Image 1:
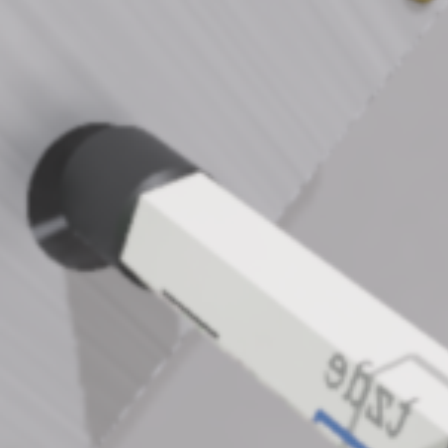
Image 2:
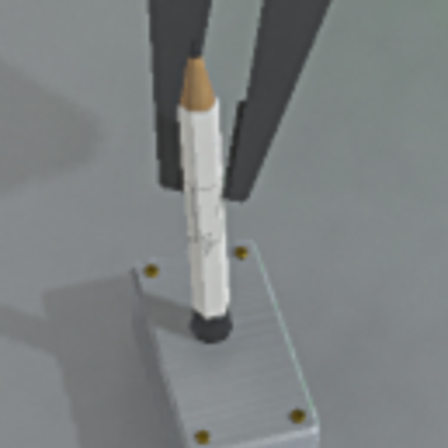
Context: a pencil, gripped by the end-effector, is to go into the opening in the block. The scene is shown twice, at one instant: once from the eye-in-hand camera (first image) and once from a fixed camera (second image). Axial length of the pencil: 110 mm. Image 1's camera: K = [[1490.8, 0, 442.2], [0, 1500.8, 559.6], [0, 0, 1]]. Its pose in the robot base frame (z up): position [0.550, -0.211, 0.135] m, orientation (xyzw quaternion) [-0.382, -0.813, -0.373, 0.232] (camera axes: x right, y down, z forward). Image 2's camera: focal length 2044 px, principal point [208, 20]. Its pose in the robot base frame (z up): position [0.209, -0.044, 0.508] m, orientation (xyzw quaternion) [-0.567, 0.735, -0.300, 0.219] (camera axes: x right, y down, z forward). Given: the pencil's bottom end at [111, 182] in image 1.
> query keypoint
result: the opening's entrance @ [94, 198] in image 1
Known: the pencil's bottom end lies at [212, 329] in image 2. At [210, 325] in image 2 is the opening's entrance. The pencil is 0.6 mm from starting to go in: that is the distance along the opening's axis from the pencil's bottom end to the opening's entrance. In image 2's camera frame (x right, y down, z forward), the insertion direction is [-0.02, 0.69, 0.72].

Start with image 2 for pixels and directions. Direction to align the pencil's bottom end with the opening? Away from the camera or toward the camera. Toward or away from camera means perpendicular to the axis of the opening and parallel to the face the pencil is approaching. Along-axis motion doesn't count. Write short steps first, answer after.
Image 2: leading end at [212, 329], opening at [210, 325]
Image 1: leading end at [111, 182], opening at [94, 198]
Let g be the gap along the axis, d the offset away from image 2's camera, and s the offset to the right in image 2
s ≈ 0.6 mm
In image 2 it looks -1.1 mm out along the axis: 0.58 g + 0.82 d = -1.1
In image 1 it looks 0.6 mm out along the axis: 0.56 g - 0.42 d - 0.71 s = 0.6
Solving: g = 0.5 mm, d = -1.7 mm
So: Away
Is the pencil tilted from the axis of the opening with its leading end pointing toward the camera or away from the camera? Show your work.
Leading end at [212, 329]
50 mm back along its center line: [204, 207]
If it were straight, that would be at [216, 220]
The difference has a component of 13.1 px away from the camera
At about 2.97 px/mm, that's 13.1 / 2.97 = 4.4 mm
Its tail end leans asin(4.4 / 50) = 5° that way, so its leading end points toward the camera
So: Toward
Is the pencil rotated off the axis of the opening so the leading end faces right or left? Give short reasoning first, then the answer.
Leading end at [212, 329]
50 mm back along its center line: [204, 207]
If it were straight, that would be at [216, 220]
The difference has a component of 12.0 px left
At about 3.76 px/mm, that's 12.0 / 3.76 = 3.2 mm
Its tail end leans asin(3.2 / 50) = 4° that way, so its leading end points right
So: Right
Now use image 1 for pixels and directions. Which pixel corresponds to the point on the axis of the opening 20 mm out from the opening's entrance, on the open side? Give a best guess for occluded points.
[235, 275]
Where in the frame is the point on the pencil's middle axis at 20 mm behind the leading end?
[242, 285]
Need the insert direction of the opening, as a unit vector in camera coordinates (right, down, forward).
[-0.66, -0.43, 0.61]
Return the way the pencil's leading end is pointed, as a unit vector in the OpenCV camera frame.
[-0.61, -0.52, 0.59]
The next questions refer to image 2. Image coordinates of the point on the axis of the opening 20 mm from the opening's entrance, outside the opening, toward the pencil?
[212, 283]
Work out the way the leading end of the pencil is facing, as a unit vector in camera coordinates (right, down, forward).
[0.04, 0.75, 0.66]
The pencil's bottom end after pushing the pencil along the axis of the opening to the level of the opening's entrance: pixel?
[212, 330]
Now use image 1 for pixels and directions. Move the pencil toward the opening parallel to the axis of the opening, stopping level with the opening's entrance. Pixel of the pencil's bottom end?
[107, 180]
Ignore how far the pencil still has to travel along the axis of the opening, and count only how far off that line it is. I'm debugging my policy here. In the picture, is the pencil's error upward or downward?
Upward
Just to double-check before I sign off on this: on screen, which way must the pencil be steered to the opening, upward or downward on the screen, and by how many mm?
Downward, 1.8 mm
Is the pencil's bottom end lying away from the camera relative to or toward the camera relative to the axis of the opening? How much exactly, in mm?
0.4 mm away
